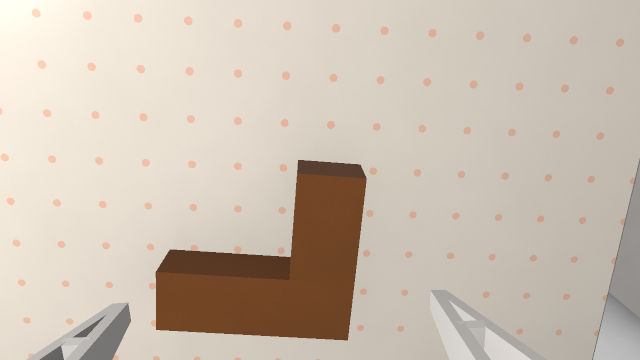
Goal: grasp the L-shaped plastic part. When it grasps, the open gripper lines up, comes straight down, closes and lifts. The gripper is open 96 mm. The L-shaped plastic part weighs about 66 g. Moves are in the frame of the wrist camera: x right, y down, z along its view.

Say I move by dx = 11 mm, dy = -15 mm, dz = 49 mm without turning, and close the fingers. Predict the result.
It's held firmly, and lifts cleanly.
